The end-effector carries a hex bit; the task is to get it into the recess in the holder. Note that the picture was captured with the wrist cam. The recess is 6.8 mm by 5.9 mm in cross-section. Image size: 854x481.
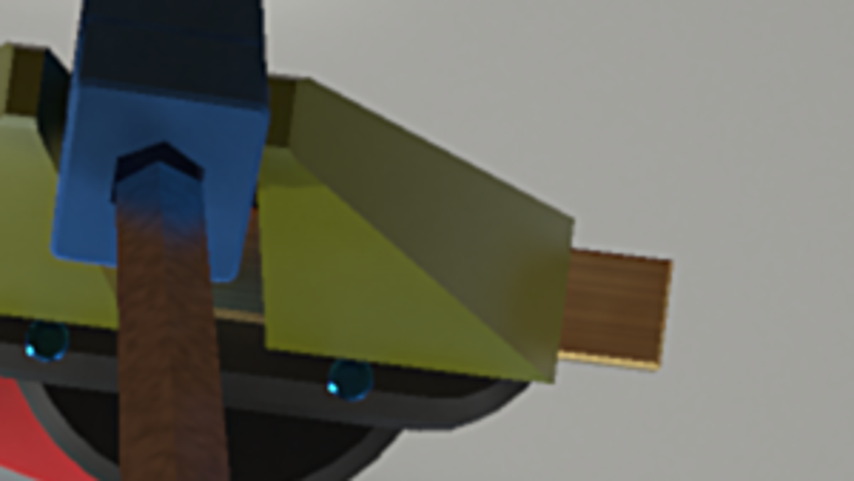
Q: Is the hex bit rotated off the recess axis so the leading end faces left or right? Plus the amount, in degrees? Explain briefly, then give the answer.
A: Leading end at (158, 202)
20 mm back along its center line: (167, 369)
If it were straight, that would be at (152, 376)
The difference has a component of 15.0 px right
At about 17.51 px/mm, that's 15.0 / 17.51 = 0.9 mm
Its back end leans asin(0.9 / 20) = 3° that way, so its leading end points left
So: Left, 3°
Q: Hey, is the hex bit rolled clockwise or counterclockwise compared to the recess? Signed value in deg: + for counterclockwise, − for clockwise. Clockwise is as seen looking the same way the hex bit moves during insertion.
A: +9
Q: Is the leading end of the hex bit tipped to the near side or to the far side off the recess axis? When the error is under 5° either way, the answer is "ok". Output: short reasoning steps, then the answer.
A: Leading end at (158, 202)
20 mm back along its center line: (167, 369)
If it were straight, that would be at (152, 376)
The difference has a component of 7.3 px to the near side
At about 14.49 px/mm, that's 7.3 / 14.49 = 0.5 mm
Its back end leans asin(0.5 / 20) = 1° that way, so its leading end points to the far side
So: ok
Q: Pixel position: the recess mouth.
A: (157, 185)
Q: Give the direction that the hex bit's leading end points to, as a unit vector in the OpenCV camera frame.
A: [-0.03, -0.54, 0.84]
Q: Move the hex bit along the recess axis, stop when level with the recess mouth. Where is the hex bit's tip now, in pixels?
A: (159, 185)
